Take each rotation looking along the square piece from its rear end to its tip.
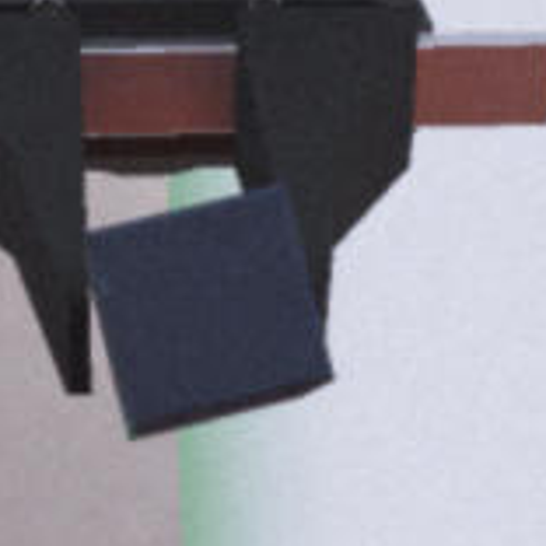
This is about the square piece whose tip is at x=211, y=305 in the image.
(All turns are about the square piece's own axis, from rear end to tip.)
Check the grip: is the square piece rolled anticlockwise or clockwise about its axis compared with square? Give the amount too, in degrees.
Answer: 12° clockwise
